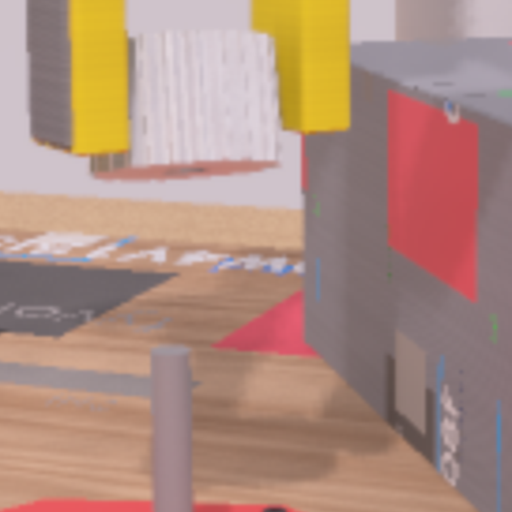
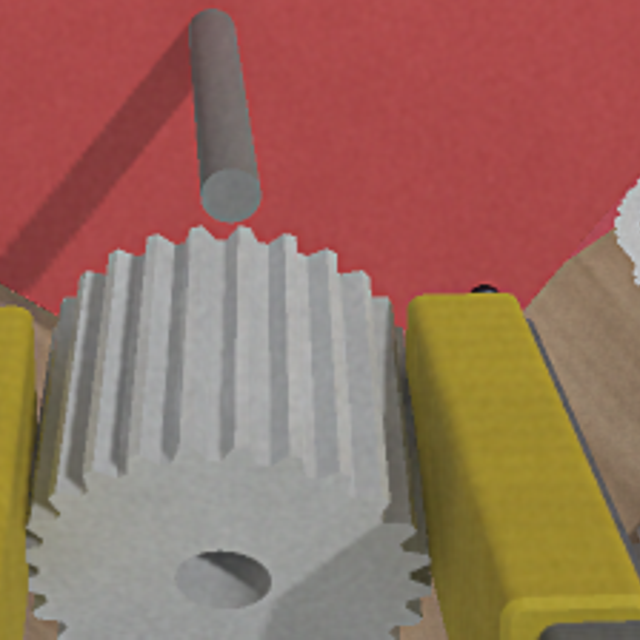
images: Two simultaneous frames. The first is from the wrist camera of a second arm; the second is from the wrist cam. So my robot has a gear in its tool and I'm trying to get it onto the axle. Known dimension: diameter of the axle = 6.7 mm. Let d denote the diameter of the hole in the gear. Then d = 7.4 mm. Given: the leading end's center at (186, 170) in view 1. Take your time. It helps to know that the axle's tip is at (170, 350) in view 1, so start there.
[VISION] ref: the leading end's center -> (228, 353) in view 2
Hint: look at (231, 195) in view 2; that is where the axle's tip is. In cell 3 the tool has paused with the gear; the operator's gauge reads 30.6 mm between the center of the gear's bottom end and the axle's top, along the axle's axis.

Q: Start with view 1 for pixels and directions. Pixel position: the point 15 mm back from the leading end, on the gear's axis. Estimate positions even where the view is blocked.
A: (180, 80)
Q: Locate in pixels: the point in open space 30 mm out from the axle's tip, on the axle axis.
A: (167, 173)
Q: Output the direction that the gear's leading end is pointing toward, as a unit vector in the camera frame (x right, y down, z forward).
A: [0.07, 0.99, -0.08]
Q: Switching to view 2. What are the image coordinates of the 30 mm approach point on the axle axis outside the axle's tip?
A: (251, 372)
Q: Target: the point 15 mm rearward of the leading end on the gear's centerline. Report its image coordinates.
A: (224, 511)
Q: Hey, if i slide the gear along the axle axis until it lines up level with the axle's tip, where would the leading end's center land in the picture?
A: (211, 176)
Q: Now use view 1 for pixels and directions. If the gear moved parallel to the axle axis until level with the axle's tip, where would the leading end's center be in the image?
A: (189, 351)
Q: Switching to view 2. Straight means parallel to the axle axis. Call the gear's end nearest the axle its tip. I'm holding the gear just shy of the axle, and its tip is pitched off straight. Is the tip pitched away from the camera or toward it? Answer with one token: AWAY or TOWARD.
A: TOWARD
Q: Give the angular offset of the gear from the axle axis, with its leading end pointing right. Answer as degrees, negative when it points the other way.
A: 6
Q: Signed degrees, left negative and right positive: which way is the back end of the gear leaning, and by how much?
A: -6°
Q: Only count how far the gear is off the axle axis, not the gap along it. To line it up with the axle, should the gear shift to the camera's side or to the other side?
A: the other side
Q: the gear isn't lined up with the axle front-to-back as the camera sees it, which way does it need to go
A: back, away from the camera
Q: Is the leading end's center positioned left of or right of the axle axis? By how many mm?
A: 1.9 mm left
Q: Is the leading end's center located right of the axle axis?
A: No
